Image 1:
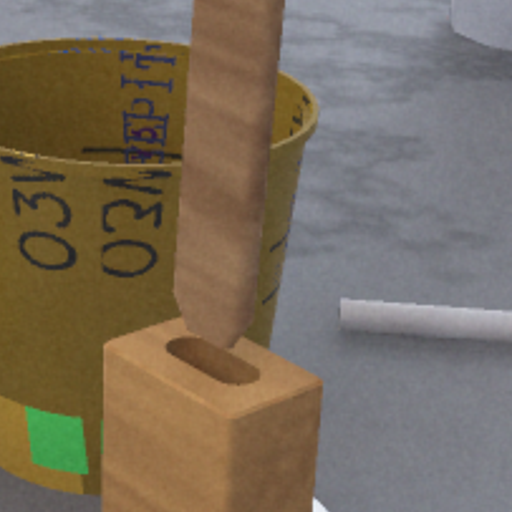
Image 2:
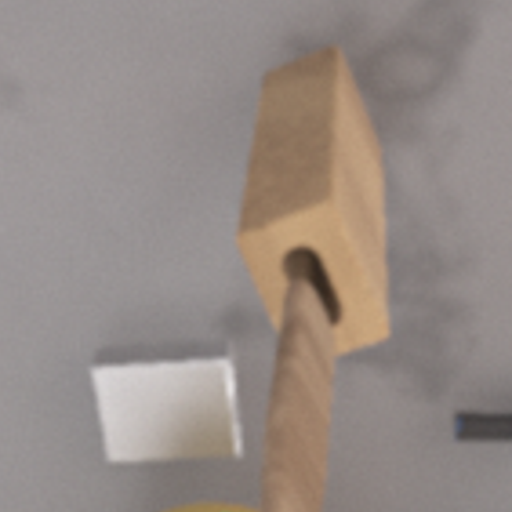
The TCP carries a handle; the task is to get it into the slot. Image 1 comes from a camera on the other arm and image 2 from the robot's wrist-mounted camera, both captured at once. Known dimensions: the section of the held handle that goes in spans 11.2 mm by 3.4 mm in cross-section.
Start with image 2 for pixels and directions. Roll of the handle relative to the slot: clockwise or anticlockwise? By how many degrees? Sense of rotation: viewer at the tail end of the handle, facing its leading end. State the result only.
4° anticlockwise

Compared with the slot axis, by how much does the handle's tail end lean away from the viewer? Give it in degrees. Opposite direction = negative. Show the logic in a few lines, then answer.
Leading end at (312, 303)
50 mm back along its center line: (291, 490)
If it were straight, that would be at (300, 509)
The difference has a component of 17.6 px toward the viewer
At about 7.7 px/mm, that's 17.6 / 7.7 = 2.3 mm
Its tail end leans asin(2.3 / 50) = 3° that way, so its leading end points away from the viewer
=> -3

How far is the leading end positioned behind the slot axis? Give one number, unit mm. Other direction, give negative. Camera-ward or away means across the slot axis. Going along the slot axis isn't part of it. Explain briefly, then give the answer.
Image 2: leading end at (312, 303), slot at (312, 288)
Image 1: leading end at (210, 336), slot at (212, 360)
Let g be the gap along the axis, d the offset away from image 2's camera, and s the offset to the right in image 2
s ≈ 0.1 mm
In image 2 it looks 2.1 mm out along the axis: 0.43 g + 0.9 d = 2.1
In image 1 it looks 2.6 mm out along the axis: 0.89 g + 0.43 d - 0.14 s = 2.6
Solving: g = 2.4 mm, d = 1.2 mm
=> 1.2
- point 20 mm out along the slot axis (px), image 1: (220, 192)
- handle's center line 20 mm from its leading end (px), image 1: (224, 170)
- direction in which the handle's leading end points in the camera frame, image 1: [-0.10, 0.84, 0.53]
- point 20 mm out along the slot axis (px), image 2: (308, 357)
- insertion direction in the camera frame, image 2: [0.08, -0.51, 0.86]
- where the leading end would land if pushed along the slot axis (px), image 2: (312, 296)
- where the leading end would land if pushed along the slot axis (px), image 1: (209, 355)
